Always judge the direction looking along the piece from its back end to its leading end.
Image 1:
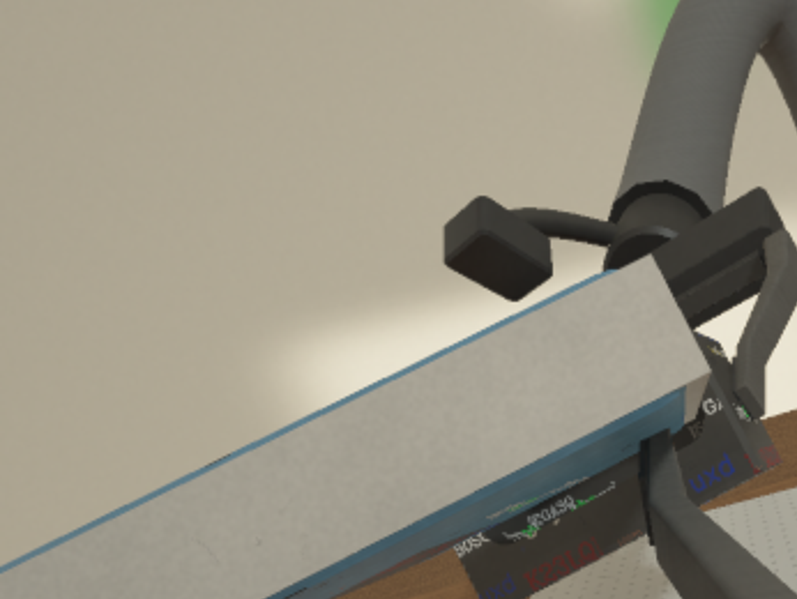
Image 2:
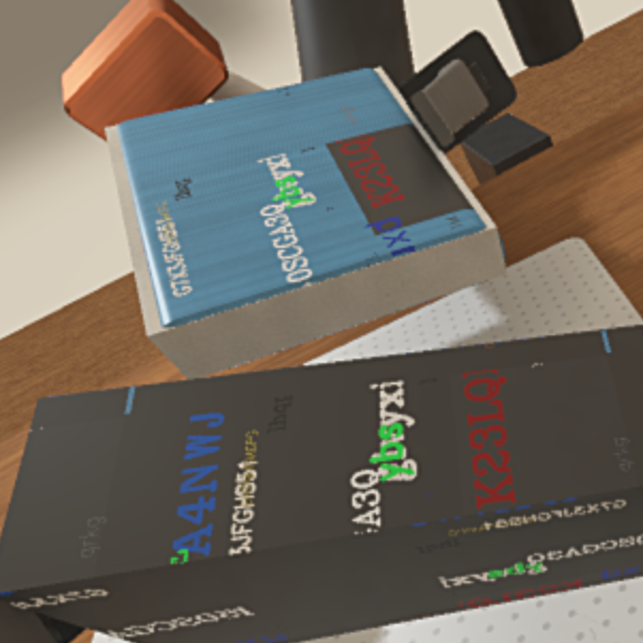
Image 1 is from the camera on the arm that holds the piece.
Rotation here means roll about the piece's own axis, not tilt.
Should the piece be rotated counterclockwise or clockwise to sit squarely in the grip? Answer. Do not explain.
Clockwise
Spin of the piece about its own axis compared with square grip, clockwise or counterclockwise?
Counterclockwise
